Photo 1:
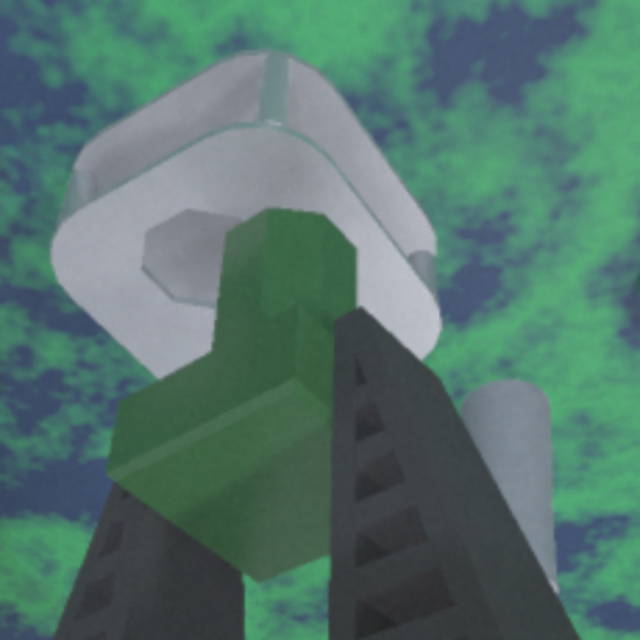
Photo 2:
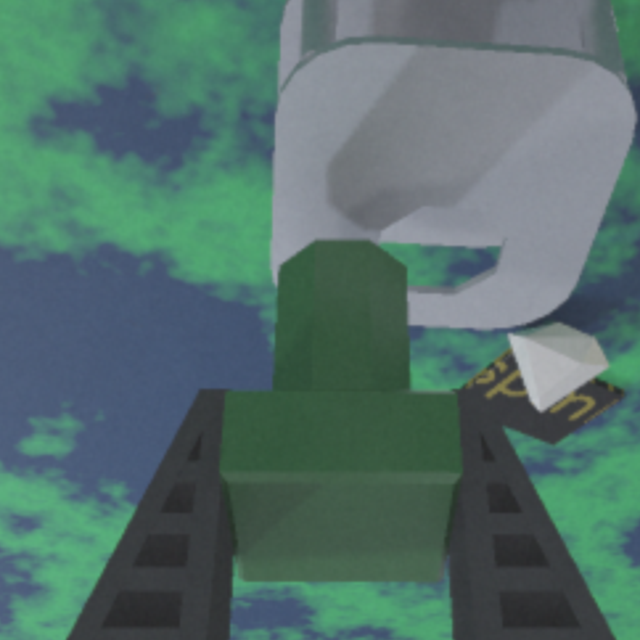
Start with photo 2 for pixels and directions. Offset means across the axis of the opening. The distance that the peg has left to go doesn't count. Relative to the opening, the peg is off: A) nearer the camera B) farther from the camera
A

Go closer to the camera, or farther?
Farther.

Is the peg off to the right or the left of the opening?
It's off to the left.

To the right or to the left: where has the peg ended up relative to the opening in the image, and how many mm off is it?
To the left, 16 mm

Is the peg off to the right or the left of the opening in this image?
The left
